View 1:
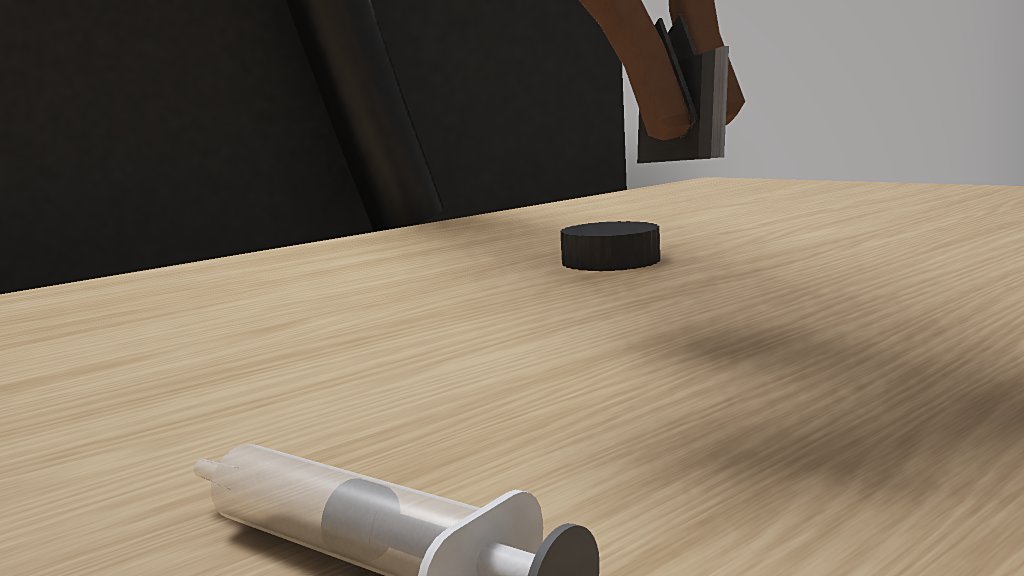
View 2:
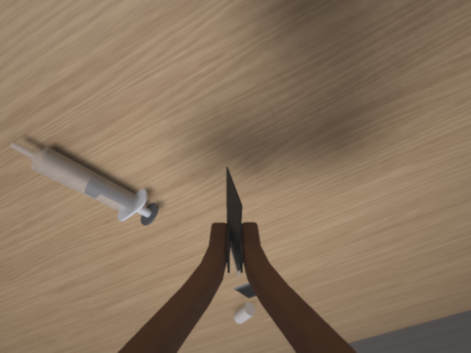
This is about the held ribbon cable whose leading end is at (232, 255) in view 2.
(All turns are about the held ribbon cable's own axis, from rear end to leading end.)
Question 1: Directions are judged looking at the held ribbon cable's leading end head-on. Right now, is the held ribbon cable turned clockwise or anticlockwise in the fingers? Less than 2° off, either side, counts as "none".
clockwise

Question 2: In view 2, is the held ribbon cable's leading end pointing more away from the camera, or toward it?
away

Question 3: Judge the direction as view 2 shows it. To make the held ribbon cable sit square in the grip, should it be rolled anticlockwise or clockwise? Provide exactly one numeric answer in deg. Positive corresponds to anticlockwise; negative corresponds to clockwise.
-14

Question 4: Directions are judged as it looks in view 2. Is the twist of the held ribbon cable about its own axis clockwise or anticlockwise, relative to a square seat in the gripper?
anticlockwise
